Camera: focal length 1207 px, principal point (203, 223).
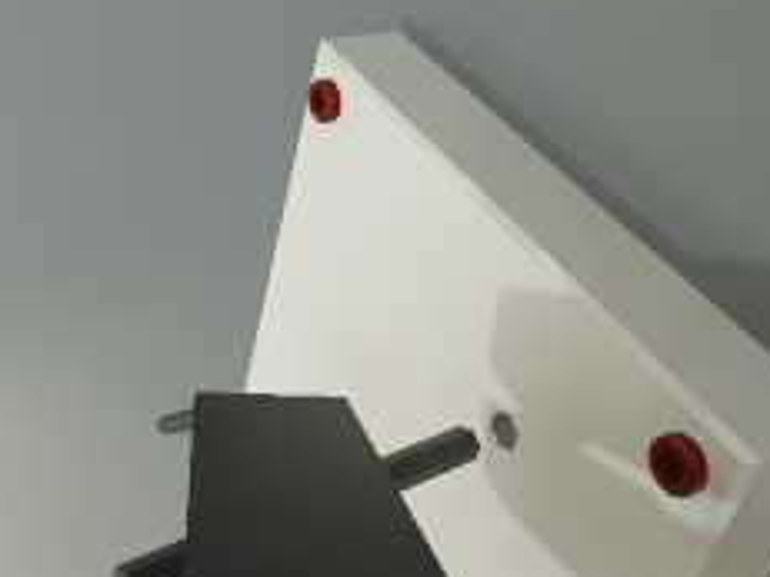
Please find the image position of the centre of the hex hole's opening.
(502, 431)
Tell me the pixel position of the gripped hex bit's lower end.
(469, 441)
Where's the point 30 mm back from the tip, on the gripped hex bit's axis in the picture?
(228, 543)
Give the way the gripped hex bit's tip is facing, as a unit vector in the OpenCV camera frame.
[0.84, -0.21, 0.50]
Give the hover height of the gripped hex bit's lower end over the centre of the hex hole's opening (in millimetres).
5 mm
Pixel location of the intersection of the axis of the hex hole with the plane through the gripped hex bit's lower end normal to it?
(468, 440)
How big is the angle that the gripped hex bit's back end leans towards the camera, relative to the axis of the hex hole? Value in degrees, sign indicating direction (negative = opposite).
4.7
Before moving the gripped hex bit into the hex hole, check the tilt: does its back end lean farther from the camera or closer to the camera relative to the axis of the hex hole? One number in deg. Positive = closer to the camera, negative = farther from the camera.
4.7
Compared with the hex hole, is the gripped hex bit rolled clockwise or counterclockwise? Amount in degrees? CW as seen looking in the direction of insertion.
Unclear from this view: somewhere between 25.0° clockwise and 11.0° counterclockwise. I'd look again from closer, or from another side.
